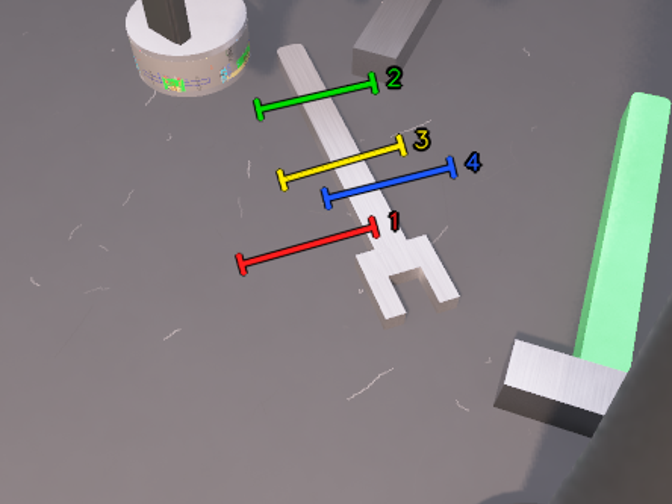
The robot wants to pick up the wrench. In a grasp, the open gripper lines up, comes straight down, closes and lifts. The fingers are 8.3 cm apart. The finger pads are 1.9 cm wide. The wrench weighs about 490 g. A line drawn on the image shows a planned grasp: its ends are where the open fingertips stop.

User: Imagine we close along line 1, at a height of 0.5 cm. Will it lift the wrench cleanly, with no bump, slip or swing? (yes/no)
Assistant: no
